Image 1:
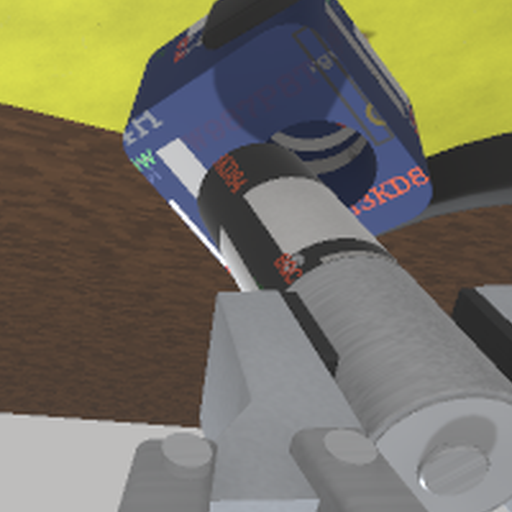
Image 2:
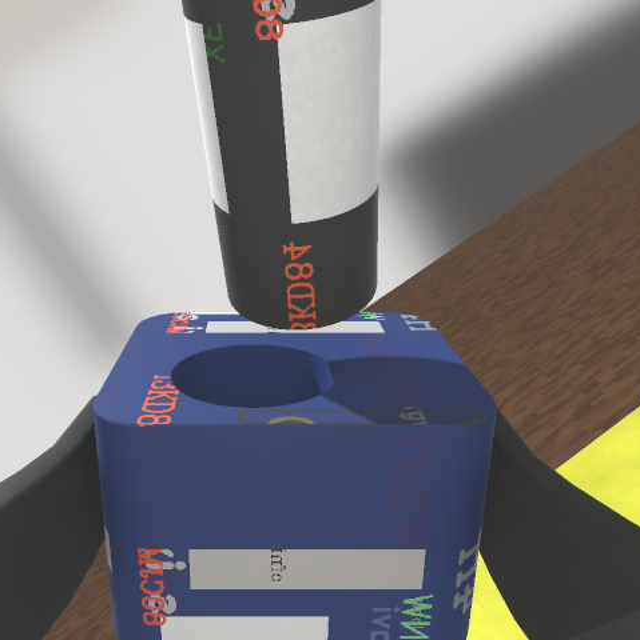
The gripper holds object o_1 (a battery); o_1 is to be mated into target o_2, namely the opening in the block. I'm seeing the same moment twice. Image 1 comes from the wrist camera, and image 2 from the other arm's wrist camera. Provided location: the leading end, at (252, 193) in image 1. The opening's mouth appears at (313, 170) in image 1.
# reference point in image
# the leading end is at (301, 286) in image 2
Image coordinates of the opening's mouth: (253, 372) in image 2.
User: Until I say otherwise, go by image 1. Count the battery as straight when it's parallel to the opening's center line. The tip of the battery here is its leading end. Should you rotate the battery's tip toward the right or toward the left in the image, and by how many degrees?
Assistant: Toward the right, 19°
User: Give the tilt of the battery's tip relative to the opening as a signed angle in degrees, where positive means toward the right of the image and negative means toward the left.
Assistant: -19°
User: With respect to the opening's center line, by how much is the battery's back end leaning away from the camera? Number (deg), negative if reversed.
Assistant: -6
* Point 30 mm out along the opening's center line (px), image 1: (317, 265)
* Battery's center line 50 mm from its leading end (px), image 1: (369, 354)
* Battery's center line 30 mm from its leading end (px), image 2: (285, 67)
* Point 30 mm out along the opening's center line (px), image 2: (252, 138)
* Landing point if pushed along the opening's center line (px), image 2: (300, 350)
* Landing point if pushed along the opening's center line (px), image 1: (254, 167)
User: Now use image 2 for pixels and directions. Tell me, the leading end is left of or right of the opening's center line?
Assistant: Right
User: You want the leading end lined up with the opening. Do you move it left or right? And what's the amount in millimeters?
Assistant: Left, 6.5 mm
